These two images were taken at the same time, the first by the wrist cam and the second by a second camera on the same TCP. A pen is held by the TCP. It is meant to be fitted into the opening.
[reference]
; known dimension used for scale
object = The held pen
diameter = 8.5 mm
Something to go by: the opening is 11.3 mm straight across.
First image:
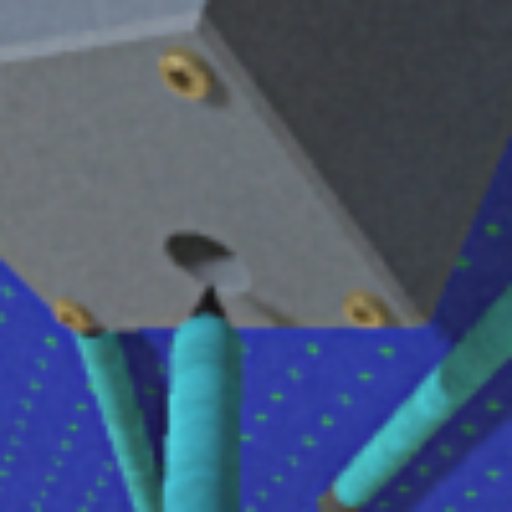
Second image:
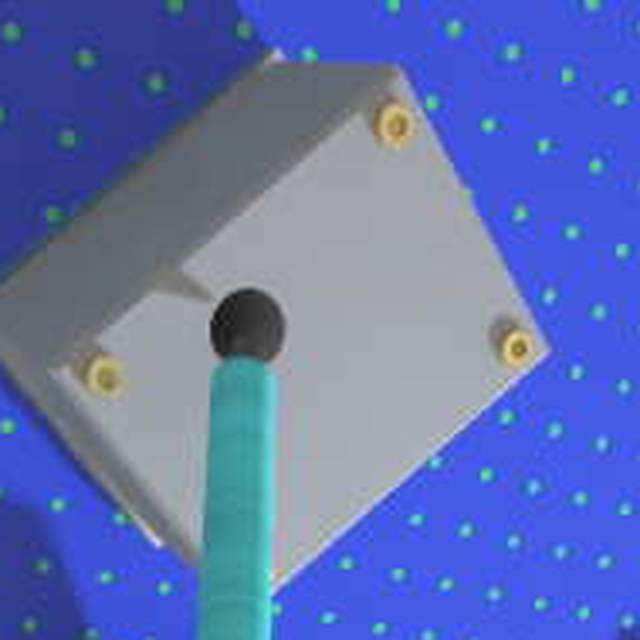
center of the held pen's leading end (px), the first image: [210, 288]
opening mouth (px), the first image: [207, 263]
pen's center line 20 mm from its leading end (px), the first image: [206, 388]
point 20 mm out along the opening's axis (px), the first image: [143, 397]
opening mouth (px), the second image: [247, 329]
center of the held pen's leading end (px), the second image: [244, 331]
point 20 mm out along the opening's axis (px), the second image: [302, 354]
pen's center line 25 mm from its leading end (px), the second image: [240, 447]
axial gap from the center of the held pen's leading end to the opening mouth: 2.9 mm
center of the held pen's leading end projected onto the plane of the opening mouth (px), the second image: [237, 328]
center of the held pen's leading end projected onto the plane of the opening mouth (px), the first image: [219, 269]
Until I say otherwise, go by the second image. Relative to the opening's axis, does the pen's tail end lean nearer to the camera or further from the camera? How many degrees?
9° nearer
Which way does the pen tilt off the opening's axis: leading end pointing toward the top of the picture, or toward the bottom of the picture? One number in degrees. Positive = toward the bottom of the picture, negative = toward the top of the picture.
-32
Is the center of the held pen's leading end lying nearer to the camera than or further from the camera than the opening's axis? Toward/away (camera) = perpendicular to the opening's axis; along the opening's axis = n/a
nearer
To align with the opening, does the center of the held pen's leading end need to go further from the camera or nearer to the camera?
further
